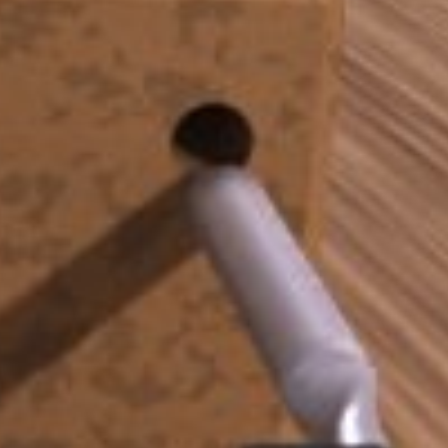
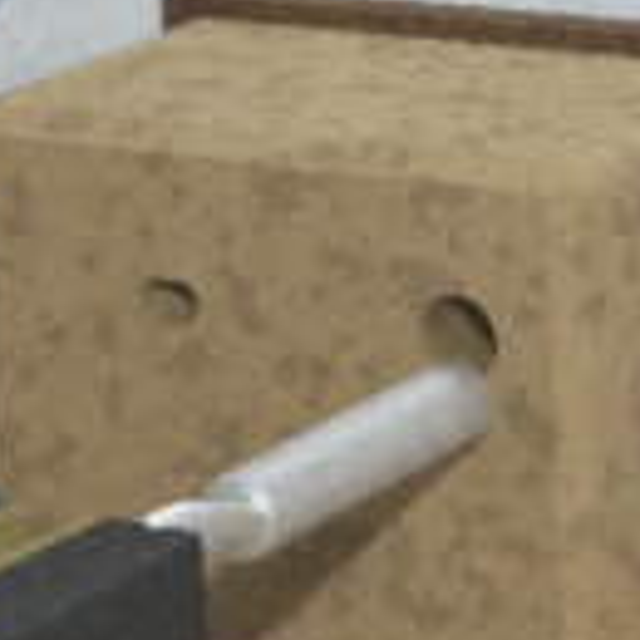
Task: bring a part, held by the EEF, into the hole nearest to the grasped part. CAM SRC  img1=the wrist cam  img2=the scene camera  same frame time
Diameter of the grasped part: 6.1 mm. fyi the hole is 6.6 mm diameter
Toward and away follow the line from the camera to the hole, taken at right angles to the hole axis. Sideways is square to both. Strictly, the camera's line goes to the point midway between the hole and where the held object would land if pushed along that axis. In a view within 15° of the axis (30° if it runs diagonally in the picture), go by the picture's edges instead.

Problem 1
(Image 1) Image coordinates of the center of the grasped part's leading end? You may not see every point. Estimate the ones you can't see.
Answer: (222, 200)
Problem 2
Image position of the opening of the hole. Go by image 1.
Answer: (212, 142)
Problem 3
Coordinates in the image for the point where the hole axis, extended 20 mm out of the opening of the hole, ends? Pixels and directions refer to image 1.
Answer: (258, 244)
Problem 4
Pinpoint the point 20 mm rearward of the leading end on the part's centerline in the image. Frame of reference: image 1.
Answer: (283, 307)
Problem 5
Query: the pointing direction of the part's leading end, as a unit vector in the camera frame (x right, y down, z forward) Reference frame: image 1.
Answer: [-0.05, -0.24, 0.97]
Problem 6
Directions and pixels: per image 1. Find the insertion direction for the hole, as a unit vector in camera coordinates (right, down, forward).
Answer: [0.00, -0.24, 0.97]
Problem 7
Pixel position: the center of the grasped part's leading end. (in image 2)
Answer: (459, 399)
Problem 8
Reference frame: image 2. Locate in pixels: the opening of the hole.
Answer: (458, 338)
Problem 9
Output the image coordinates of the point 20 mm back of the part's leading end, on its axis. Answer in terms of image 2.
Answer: (320, 474)
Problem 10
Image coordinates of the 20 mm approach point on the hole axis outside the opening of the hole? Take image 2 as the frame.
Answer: (306, 410)
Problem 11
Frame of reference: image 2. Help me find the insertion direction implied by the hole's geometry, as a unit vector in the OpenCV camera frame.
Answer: [0.56, -0.31, 0.77]
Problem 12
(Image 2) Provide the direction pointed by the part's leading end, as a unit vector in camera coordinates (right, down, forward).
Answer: [0.52, -0.31, 0.80]
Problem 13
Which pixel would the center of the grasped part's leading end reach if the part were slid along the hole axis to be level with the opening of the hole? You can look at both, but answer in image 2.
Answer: (471, 394)
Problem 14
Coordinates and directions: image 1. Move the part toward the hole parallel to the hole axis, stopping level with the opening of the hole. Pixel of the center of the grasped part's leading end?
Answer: (219, 192)
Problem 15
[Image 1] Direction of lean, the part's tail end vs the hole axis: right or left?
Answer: Right
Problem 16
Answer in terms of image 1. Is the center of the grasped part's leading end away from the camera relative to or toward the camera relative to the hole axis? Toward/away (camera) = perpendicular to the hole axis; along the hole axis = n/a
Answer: Away
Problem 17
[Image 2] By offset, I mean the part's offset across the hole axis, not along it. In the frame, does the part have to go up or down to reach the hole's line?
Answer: It has to go up in the frame.
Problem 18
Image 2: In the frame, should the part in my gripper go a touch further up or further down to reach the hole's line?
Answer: up
